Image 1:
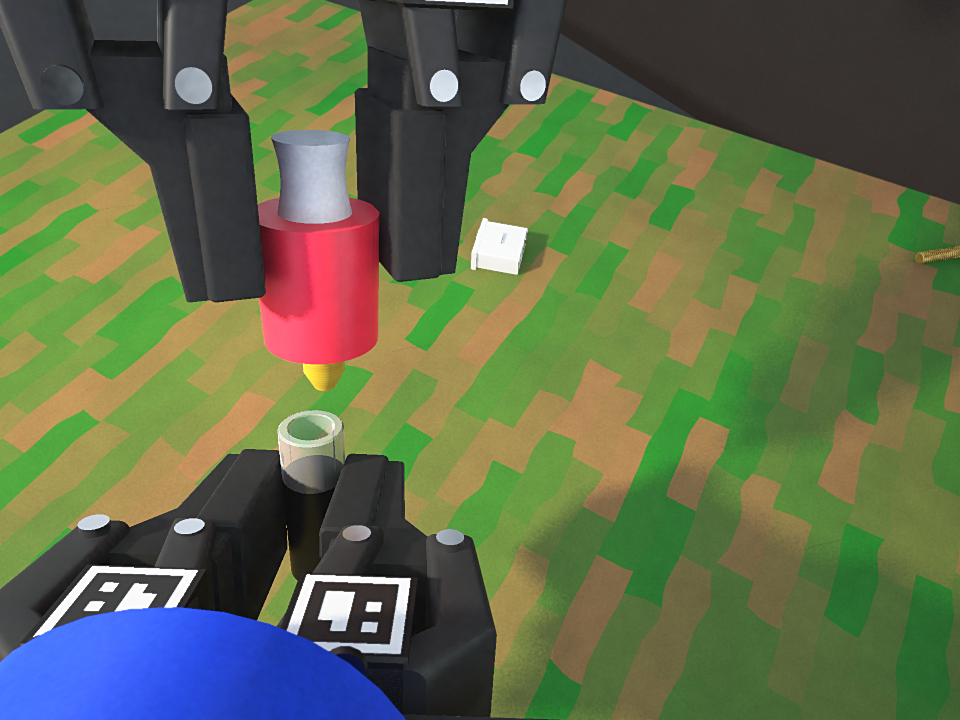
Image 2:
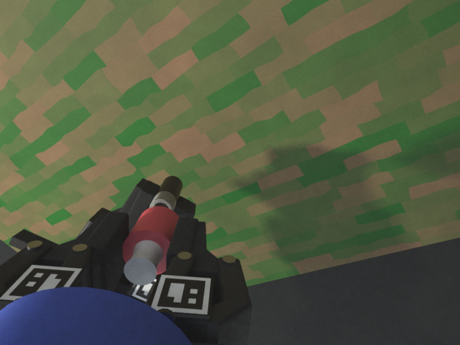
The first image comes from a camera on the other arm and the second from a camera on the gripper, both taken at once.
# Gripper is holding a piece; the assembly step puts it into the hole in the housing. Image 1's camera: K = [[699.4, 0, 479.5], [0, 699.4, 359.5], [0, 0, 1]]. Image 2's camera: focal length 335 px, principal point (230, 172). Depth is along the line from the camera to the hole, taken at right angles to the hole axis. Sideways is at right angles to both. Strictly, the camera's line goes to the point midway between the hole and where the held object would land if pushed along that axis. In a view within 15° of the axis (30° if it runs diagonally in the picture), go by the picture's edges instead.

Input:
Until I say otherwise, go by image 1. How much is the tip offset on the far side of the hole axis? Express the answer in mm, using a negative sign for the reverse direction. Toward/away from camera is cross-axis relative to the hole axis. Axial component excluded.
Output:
1.7
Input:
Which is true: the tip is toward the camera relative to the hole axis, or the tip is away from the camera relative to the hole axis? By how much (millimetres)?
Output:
Away, 1.7 mm
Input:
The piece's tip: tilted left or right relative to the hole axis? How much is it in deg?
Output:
0°
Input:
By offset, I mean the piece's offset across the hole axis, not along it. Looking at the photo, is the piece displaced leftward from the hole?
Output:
No
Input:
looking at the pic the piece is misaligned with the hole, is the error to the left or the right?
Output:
to the right
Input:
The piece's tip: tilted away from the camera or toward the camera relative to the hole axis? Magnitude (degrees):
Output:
0°
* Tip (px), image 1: (325, 385)
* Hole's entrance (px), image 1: (310, 426)
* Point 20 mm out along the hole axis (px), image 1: (304, 335)
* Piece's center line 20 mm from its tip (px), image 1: (319, 289)
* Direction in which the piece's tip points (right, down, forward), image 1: [-0.06, 0.88, 0.48]
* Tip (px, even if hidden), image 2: (164, 215)
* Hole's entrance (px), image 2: (160, 210)
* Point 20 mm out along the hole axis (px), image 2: (152, 228)
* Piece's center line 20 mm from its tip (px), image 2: (155, 235)
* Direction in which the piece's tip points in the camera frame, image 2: [0.01, -0.33, 0.94]
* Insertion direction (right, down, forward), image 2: [0.01, -0.33, 0.94]
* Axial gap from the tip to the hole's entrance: 8.1 mm
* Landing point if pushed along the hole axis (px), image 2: (167, 209)
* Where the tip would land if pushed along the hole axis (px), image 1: (327, 420)
